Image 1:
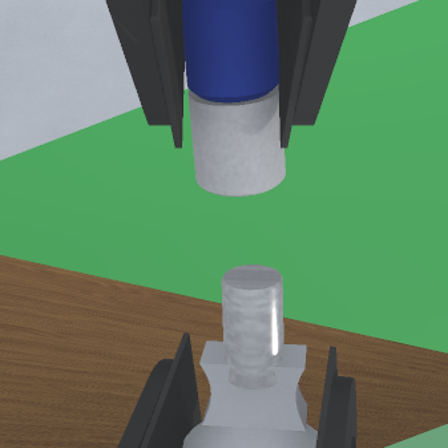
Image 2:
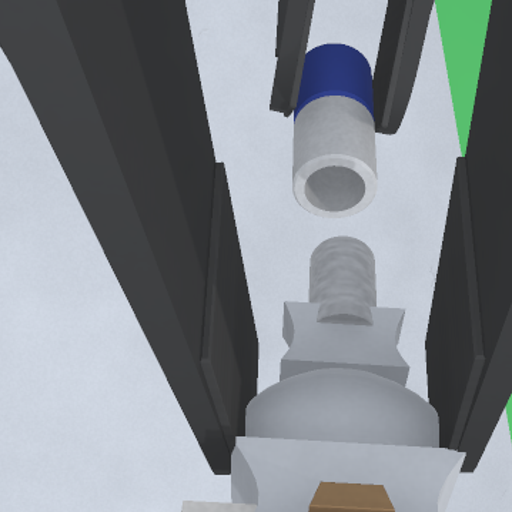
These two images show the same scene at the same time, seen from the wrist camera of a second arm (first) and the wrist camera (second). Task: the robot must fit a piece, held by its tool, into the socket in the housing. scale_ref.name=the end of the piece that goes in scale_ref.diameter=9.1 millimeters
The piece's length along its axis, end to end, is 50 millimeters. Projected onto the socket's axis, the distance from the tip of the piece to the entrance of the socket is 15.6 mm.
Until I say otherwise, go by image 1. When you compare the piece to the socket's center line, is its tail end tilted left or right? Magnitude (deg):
2 degrees left
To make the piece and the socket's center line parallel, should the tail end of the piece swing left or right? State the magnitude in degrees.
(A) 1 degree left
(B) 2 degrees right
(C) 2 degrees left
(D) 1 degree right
B
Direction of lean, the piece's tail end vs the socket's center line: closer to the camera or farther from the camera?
Closer
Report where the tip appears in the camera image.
[252, 276]
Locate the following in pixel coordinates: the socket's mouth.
[240, 177]
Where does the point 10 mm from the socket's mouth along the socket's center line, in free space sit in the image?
[245, 238]
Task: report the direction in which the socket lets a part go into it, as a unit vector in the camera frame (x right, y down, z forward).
[-0.07, -0.95, -0.29]
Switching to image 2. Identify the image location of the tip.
[342, 260]
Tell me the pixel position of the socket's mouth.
[334, 189]
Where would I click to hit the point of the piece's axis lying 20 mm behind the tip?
[342, 365]
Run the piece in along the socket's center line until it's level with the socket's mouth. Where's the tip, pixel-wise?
[340, 182]
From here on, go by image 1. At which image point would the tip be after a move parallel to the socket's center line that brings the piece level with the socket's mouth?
[245, 181]
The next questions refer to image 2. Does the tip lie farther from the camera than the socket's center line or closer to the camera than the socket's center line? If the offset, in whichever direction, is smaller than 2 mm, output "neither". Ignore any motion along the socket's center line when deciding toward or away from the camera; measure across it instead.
neither
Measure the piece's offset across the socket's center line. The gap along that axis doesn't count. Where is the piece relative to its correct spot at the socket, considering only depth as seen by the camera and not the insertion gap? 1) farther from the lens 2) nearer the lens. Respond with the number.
2
